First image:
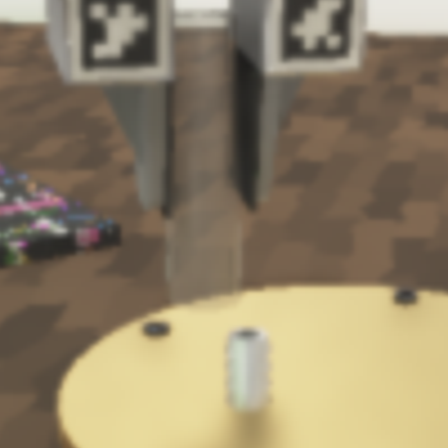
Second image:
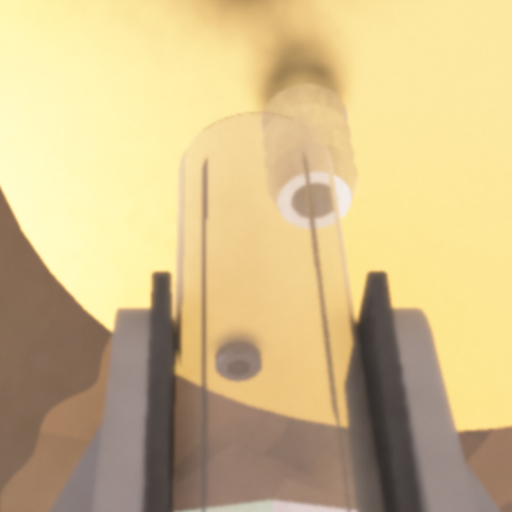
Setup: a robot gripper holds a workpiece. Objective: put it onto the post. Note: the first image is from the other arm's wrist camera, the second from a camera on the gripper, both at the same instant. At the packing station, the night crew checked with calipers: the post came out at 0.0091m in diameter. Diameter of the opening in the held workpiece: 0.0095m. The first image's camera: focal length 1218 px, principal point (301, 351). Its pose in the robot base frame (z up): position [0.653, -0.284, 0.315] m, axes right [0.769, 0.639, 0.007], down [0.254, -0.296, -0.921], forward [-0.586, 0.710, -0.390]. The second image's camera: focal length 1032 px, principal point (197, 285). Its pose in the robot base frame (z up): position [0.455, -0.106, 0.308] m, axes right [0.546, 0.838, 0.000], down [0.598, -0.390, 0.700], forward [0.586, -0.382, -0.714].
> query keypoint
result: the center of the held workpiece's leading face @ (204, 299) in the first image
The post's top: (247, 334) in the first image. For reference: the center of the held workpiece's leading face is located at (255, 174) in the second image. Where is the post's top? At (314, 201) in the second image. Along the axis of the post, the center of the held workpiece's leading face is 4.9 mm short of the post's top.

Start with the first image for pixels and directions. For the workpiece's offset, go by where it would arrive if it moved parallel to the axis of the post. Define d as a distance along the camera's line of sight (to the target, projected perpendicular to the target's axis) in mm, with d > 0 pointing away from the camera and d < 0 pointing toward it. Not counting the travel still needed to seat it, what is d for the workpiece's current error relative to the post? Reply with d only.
5.5
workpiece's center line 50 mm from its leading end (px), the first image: (196, 20)
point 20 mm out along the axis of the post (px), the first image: (246, 228)
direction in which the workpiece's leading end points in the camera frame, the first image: [0.00, 0.92, 0.39]
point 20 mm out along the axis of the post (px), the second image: (334, 356)
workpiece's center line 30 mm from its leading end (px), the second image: (271, 449)
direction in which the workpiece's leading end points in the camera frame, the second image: [0.00, -0.70, 0.72]
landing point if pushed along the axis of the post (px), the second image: (253, 141)
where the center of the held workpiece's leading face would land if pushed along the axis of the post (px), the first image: (205, 323)
